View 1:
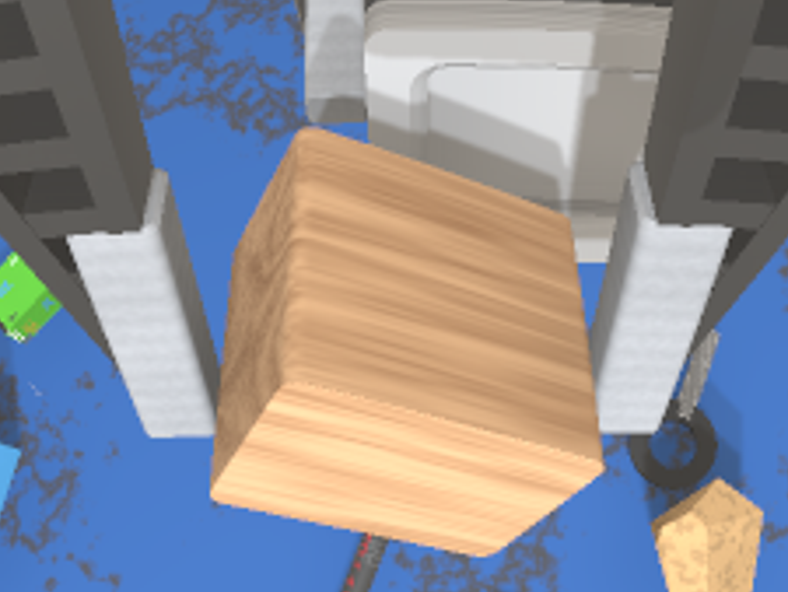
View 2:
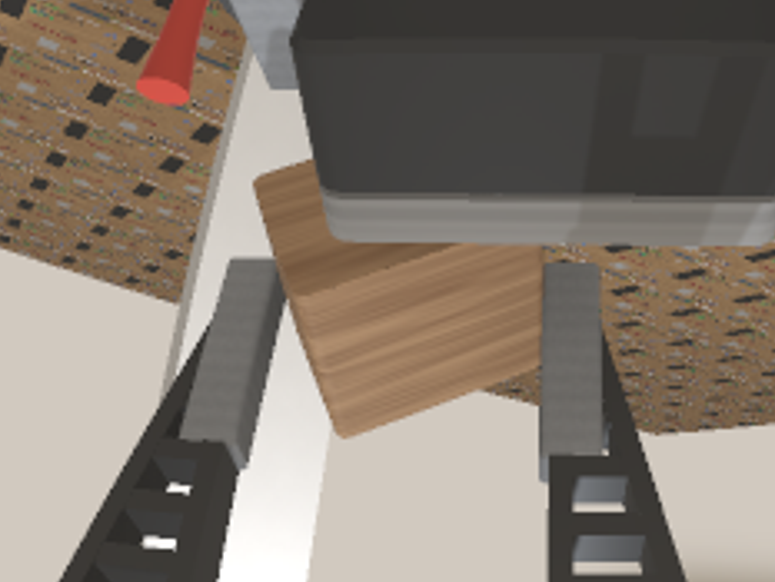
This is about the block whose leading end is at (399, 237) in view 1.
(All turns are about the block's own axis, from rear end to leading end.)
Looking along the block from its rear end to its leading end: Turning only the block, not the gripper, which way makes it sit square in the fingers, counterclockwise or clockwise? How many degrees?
26° counterclockwise
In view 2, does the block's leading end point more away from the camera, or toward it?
toward
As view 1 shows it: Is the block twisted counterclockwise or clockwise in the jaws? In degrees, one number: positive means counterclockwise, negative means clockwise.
-26
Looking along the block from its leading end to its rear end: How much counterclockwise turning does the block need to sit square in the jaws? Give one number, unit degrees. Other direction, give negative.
-26
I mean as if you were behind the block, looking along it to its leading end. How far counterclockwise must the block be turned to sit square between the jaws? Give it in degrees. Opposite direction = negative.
+26
